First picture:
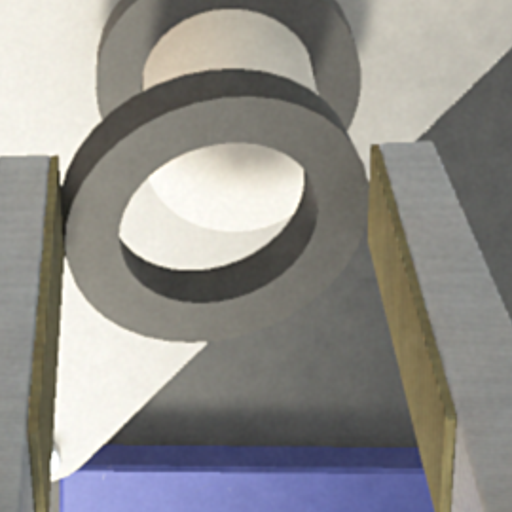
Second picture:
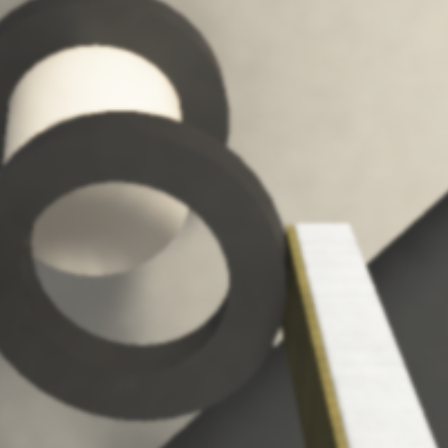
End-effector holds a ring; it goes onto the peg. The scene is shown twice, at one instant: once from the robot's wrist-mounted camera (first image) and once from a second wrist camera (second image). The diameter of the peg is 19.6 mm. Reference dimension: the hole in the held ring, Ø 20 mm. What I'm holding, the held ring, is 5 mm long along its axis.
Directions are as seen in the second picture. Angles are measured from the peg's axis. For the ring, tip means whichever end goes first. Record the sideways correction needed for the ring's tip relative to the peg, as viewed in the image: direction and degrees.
Left, 10°
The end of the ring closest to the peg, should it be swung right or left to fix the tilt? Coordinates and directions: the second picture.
It should be swung left.
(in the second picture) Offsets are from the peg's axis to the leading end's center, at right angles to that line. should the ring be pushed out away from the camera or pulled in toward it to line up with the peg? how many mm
pulled in toward the camera, 1.3 mm
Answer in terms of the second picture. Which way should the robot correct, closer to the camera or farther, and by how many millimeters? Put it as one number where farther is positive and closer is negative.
-1.3 mm
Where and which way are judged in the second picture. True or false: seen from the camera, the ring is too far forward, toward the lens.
False
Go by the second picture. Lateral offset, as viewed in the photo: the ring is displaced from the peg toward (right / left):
Right
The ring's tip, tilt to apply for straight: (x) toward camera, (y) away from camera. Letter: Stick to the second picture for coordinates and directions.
x
